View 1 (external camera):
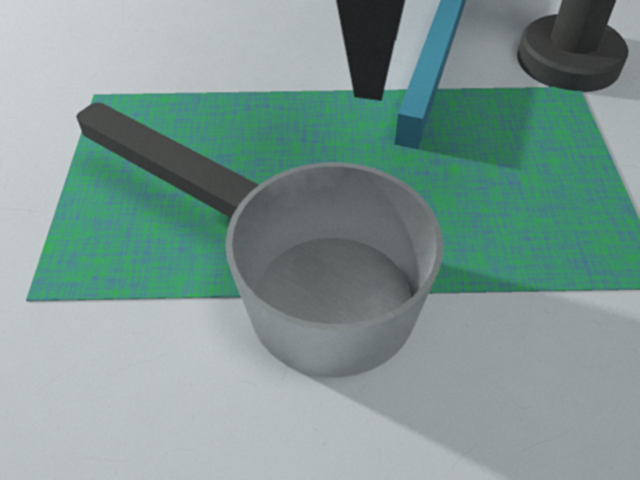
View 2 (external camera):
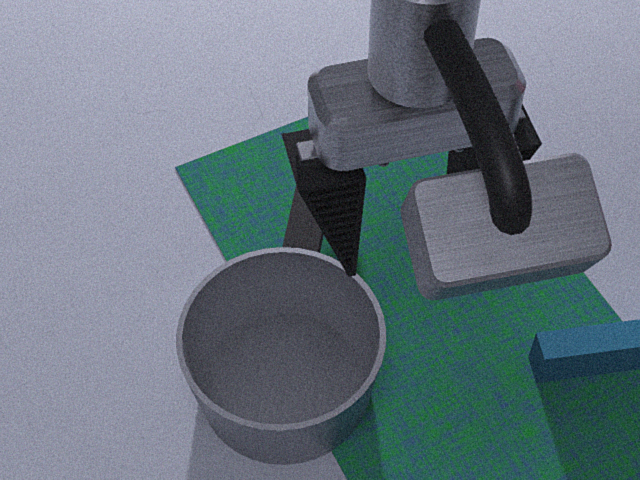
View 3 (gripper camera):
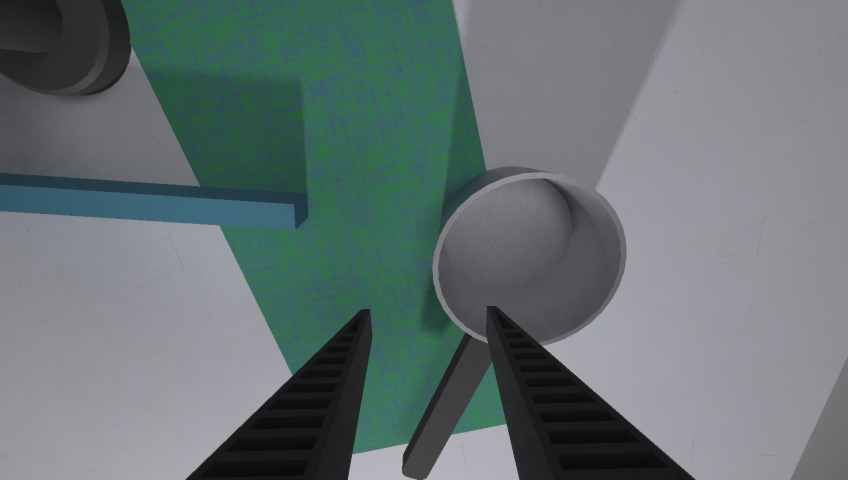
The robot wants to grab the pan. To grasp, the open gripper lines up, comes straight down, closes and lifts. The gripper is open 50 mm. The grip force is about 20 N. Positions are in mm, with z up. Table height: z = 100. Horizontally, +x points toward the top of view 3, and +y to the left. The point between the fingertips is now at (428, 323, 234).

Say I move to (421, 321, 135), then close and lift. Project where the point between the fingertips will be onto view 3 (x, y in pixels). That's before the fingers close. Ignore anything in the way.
(429, 250)

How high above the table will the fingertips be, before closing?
35 mm

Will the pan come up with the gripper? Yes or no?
Yes

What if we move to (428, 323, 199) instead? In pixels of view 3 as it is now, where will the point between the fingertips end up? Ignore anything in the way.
(427, 283)

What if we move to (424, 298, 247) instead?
(491, 347)

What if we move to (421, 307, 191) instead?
(456, 289)

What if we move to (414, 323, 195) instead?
(427, 304)
